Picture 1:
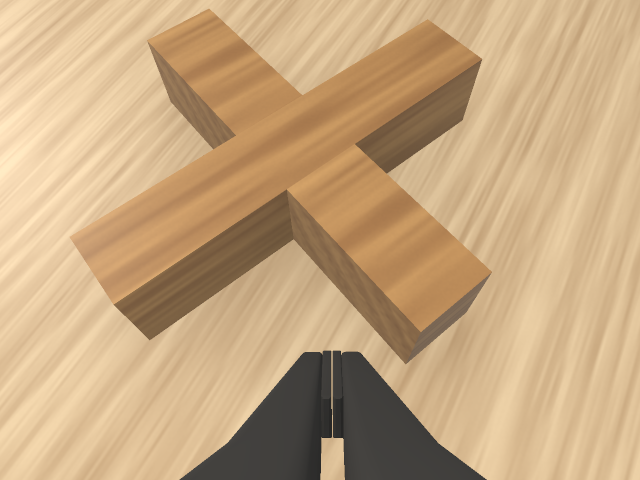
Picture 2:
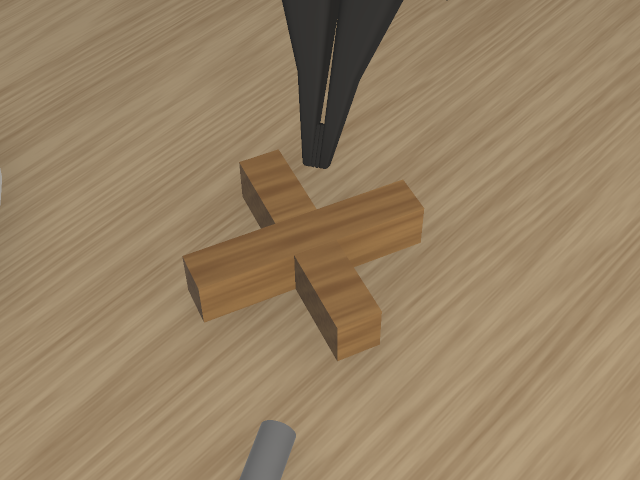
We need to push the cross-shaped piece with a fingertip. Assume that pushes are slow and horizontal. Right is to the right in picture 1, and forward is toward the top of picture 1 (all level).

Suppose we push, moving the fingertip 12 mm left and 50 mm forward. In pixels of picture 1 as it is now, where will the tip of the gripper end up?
(287, 187)

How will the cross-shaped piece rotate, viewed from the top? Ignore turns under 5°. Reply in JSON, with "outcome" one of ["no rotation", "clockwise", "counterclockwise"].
{"outcome": "no rotation"}
